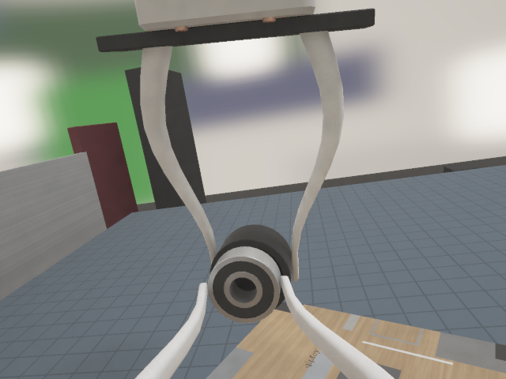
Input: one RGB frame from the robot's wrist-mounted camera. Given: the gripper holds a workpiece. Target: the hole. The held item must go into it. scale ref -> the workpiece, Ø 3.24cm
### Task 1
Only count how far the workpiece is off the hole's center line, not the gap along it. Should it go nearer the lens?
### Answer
No
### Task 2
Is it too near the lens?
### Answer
Yes
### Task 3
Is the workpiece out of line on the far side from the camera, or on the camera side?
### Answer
On the camera side, 2.4 mm.
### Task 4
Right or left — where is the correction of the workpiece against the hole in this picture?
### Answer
Right
